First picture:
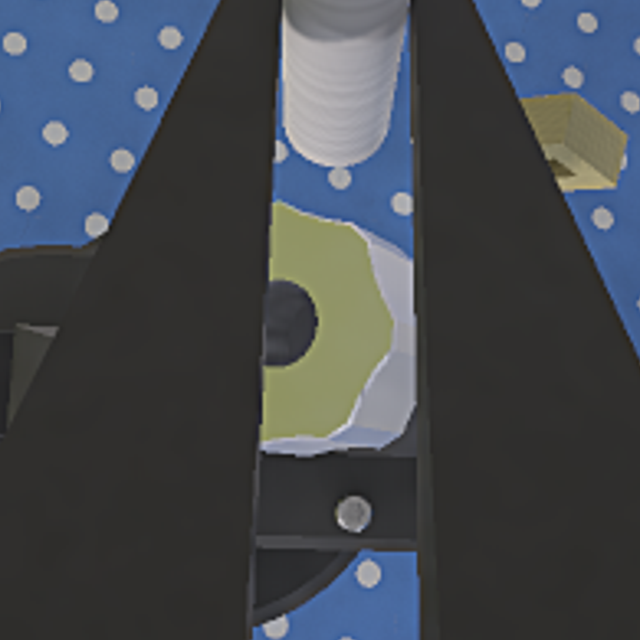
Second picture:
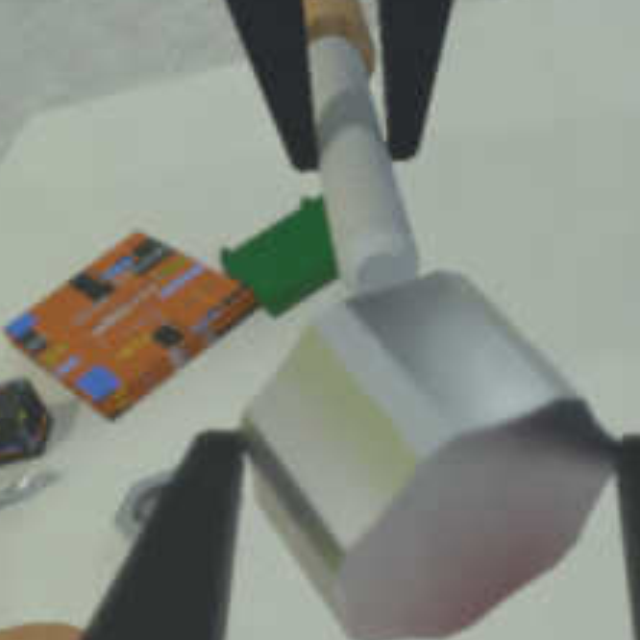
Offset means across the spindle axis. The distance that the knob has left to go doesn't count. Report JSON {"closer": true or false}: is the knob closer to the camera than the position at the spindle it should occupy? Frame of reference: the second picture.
{"closer": true}
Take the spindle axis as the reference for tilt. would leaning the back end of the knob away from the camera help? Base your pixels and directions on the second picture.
no
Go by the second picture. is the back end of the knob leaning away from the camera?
yes
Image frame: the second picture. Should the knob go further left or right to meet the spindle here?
right
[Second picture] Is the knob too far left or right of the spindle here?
left
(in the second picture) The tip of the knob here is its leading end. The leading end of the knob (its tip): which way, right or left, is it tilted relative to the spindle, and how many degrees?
Left, 21°
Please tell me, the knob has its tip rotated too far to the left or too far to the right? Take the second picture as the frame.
Too far to the left.
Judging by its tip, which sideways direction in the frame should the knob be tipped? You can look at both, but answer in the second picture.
Right
